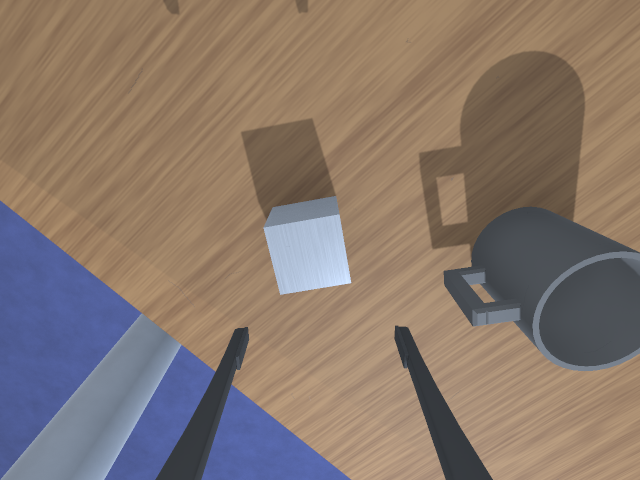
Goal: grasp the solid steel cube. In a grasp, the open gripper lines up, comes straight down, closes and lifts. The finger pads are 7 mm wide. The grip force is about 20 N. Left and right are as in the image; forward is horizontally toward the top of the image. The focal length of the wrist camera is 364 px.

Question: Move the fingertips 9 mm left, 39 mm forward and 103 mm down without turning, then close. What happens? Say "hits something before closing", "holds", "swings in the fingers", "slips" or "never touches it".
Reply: never touches it
